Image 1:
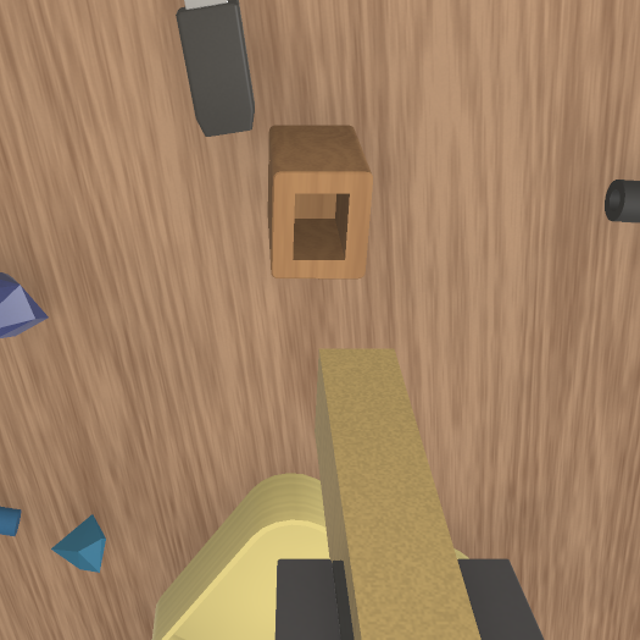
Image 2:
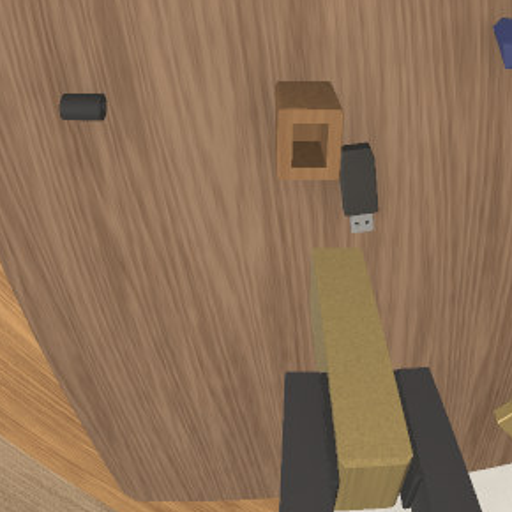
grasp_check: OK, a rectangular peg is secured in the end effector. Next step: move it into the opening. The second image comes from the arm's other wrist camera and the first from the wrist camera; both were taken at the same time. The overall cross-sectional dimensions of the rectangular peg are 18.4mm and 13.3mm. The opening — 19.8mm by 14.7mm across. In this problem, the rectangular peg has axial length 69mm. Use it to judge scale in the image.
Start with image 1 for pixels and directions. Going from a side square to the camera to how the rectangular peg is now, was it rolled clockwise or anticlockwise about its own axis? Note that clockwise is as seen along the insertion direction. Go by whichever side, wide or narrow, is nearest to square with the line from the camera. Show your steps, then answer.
Across its tip, its midline runs from [322, 388] to [383, 388]
Square to the camera, that would run from [322, 393] to [382, 382]
So it's rolled about 13° clockwise
=> clockwise
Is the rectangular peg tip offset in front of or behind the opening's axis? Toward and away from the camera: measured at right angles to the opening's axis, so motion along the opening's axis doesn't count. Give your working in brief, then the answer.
Image 1: tip at [352, 388], opening at [320, 227]
Image 2: tip at [334, 272], opening at [309, 146]
Let g be the gap along the axis, d the offset away from image 1's camera, and s the offset to the right in image 1
s ≈ 0.0 mm
In image 1 it looks 29.8 mm out along the axis: 0.41 g + 0.91 d = 29.8
In image 2 it looks 36.1 mm out along the axis: 0.39 g - 0.92 d + 0.01 s = 36.1
Solving: g = 82.3 mm, d = -4.3 mm
=> in front
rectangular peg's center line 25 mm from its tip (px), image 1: [370, 480]
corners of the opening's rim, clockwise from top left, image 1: [295, 193], [349, 193], [345, 260], [292, 260]
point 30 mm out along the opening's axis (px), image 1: [330, 278]
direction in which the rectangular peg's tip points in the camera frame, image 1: [0.00, -0.49, 0.87]
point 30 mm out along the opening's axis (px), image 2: [316, 177]
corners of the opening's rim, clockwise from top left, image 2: [292, 123], [328, 123], [326, 167], [291, 167]
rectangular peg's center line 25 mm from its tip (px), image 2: [344, 332]
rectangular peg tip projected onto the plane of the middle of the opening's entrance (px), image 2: [311, 155]
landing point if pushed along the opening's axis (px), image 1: [317, 213]
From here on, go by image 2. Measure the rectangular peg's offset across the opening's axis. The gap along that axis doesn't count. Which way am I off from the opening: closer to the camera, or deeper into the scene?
Deeper into the scene.
